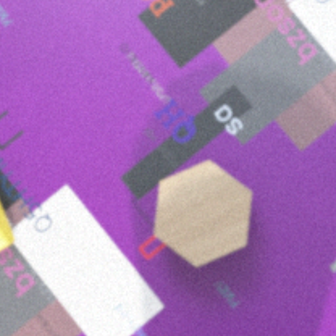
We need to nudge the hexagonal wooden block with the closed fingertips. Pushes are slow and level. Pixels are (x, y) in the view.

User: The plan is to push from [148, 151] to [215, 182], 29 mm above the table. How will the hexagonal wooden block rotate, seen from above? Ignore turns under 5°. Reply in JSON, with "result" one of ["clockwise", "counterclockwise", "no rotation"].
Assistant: {"result": "clockwise"}
